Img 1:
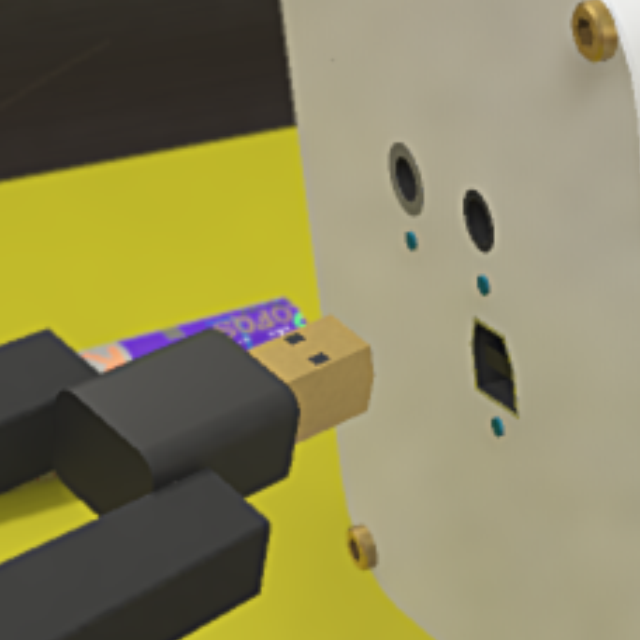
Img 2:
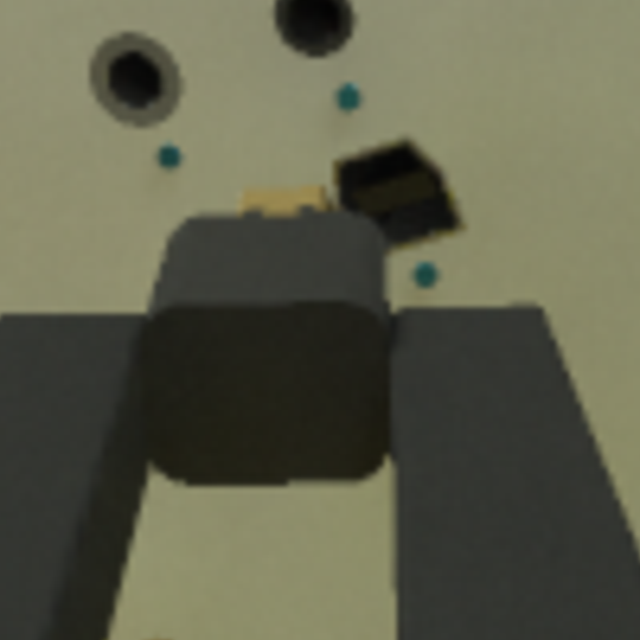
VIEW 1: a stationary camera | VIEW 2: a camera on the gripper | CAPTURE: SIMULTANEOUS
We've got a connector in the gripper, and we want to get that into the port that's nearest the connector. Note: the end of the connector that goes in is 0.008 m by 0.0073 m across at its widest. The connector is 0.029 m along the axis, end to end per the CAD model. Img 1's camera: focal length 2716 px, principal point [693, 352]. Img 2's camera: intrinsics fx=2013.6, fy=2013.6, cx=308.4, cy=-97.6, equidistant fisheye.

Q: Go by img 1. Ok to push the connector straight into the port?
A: Not yet. Swing the connector's tail end 7 degrees up in the image and 15 degrees farther from the camera, pivoting on its tip. Twist it 22 degrees counterclockwise, as seen from its tail end. Move the connector 4.5 mm down in the image and 0.9 mm closer to the camera. Then guide it straight in.
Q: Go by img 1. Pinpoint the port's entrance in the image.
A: [493, 365]
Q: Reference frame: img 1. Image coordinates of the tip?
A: [347, 358]
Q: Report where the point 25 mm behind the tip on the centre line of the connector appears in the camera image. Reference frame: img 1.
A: [138, 452]
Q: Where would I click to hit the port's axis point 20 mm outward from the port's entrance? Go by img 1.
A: [306, 419]
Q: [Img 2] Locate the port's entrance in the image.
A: [393, 197]
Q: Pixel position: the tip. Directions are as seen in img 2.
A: [285, 236]
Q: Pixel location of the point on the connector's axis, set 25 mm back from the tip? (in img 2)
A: [268, 368]
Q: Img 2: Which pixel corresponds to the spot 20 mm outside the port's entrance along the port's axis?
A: [316, 310]
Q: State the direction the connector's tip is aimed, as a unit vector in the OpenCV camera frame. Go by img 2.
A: [0.03, -0.14, 0.99]
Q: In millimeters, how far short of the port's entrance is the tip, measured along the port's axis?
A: 14.0 mm
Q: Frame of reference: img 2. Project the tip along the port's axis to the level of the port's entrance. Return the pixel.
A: [342, 163]
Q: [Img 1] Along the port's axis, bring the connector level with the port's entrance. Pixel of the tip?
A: [477, 321]
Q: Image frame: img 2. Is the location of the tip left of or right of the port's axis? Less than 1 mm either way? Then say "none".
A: left
